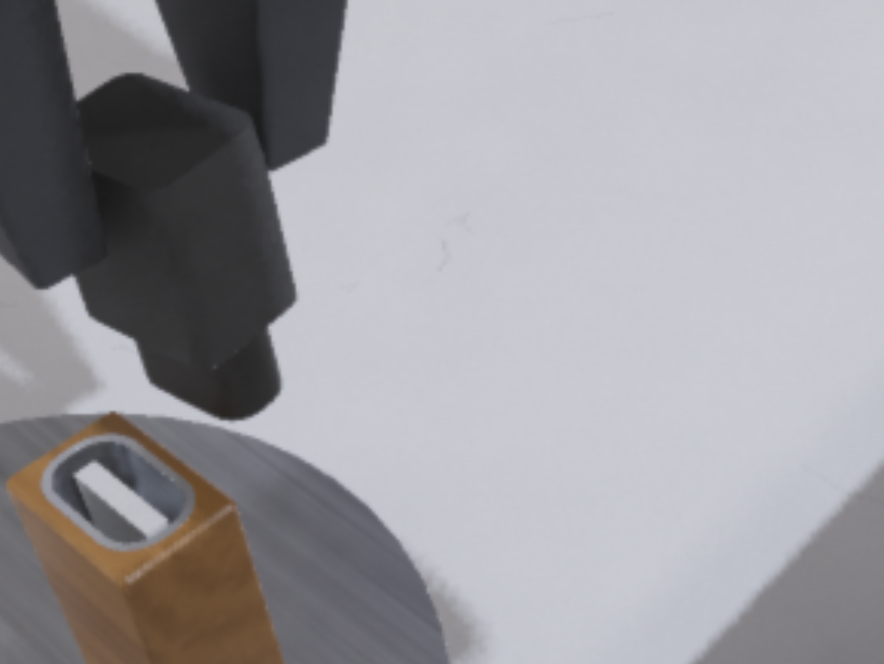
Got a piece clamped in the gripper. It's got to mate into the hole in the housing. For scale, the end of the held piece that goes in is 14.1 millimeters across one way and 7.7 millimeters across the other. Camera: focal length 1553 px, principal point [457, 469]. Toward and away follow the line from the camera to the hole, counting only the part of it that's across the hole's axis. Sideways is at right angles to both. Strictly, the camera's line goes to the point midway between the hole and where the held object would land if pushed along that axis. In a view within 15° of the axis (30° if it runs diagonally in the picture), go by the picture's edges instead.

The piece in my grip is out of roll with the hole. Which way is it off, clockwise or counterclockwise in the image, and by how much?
Counterclockwise, by 7.6°.
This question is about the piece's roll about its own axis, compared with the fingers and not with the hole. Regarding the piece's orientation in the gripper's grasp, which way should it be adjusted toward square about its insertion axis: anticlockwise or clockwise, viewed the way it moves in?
Clockwise
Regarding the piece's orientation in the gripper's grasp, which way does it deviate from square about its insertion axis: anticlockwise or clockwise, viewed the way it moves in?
Anticlockwise
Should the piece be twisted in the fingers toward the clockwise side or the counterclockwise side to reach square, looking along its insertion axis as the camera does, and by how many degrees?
the clockwise side, 13.7 degrees
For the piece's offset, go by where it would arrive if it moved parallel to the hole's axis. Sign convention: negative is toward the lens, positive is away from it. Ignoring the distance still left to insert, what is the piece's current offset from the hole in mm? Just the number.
7.9
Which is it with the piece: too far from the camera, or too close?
Too far from the camera, 7.9 mm.
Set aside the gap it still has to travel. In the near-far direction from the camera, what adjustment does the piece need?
Move it nearer the camera.
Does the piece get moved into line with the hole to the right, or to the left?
left
